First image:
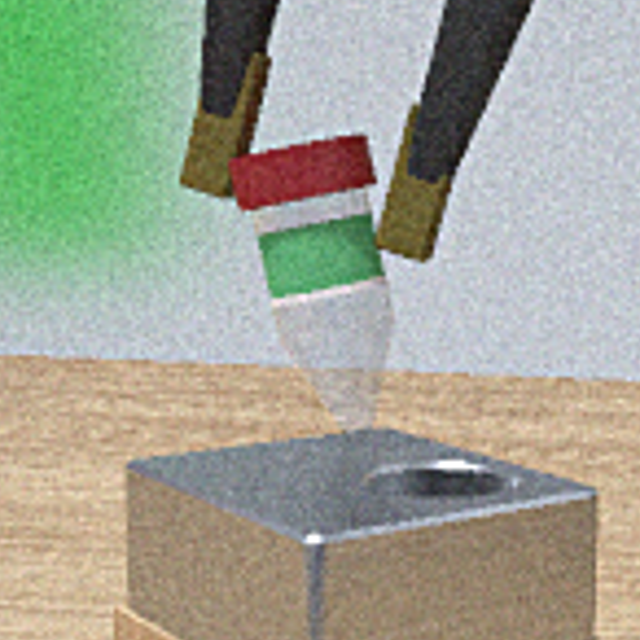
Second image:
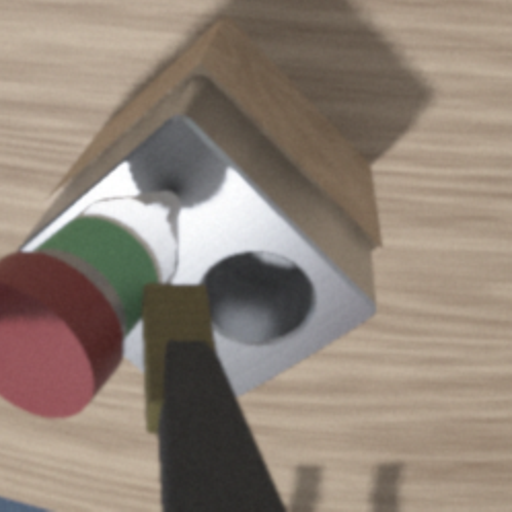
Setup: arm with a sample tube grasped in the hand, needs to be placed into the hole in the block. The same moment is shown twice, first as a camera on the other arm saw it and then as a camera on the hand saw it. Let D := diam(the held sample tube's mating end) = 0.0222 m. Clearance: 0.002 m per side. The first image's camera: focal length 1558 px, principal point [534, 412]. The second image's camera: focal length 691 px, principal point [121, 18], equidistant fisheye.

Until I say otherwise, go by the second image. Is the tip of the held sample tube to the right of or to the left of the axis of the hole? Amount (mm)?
24.6 mm left

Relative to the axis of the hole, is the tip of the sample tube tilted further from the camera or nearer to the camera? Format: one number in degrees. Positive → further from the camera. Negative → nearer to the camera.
-2

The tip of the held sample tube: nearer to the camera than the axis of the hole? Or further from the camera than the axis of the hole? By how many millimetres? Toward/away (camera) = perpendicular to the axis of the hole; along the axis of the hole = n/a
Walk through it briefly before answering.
The second image: tip at [168, 202], hole at [256, 300]
The first image: tip at [360, 431], hole at [439, 479]
Let g be the gap along the axis, d the offset away from the second image's camera, and s the offset to the right in the second image
s ≈ -24.6 mm
In the second image it looks -17.9 mm out along the axis: 0.6 g + 0.79 d + 0.1 s = -17.9
In the first image it looks 9.2 mm out along the axis: 0.97 g - 0.21 d - 0.08 s = 9.2
Solving: g = 2.8 mm, d = -21.6 mm
So: 21.6 mm nearer

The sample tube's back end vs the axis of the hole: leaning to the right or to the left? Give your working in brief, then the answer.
Tip at [168, 202]
50 mm back along its center line: [37, 335]
If it were straight, that would be at [101, 352]
The difference has a component of 68.5 px to the left
At about 6.35 px/mm, that's 68.5 / 6.35 = 10.8 mm
Its back end leans asin(10.8 / 50) = 12° that way, so its tip points to the right
So: left
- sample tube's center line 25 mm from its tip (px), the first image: [332, 304]
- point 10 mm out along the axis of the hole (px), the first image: [440, 423]
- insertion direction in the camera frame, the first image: [-0.02, 0.98, 0.18]
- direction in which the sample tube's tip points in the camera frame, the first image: [0.20, 0.97, 0.15]
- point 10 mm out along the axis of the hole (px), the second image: [251, 327]
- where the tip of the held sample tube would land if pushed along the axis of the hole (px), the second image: [171, 196]
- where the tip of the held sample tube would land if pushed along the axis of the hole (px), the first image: [360, 445]
